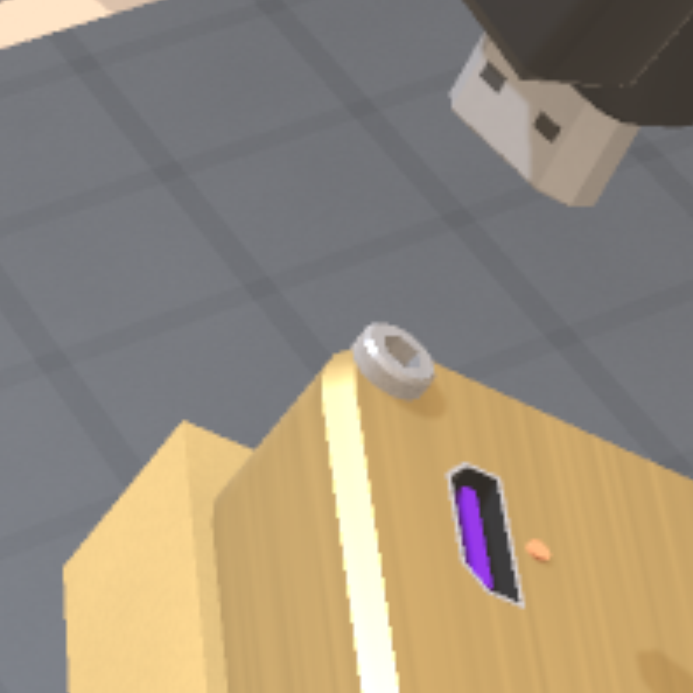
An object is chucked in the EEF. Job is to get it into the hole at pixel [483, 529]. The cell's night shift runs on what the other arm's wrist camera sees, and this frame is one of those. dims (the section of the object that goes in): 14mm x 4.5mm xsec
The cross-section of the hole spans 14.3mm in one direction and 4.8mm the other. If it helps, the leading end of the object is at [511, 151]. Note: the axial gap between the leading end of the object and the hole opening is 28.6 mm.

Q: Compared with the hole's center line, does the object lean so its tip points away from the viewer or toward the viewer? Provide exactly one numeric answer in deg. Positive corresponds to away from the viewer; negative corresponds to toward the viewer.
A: -4
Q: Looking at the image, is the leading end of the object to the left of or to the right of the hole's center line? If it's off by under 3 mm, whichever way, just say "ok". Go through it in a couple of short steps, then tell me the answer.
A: Tip at [511, 151], hole at [483, 529]
Gap along the axis ≈ 28.6 mm
Pushed straight in, it lands at [294, 411]
Its miss has a component of 219.7 px to the left
Scale that way ≈ 13.03 px/mm
Offset = 219.7 / 13.03 = 16.9 mm
So: Left
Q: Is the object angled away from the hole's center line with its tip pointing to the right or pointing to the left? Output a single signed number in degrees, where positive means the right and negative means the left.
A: 9
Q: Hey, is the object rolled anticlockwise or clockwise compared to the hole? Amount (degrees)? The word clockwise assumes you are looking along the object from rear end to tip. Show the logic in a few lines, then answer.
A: Across its tip, its midline runs from [452, 95] to [572, 208]
Matched to the hole, that would run from [492, 105] to [531, 199]
So it's rolled about 31° anticlockwise
So: 31 degrees anticlockwise
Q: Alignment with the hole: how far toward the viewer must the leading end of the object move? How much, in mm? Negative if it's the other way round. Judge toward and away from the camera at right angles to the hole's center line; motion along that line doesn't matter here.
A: -4.6
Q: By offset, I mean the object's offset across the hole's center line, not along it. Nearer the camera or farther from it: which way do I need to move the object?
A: Farther from it.
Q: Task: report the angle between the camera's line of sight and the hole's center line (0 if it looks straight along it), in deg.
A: 59
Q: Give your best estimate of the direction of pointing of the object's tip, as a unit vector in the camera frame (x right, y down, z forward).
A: [-0.51, 0.79, 0.35]
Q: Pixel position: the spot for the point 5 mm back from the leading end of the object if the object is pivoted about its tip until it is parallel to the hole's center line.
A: [551, 103]
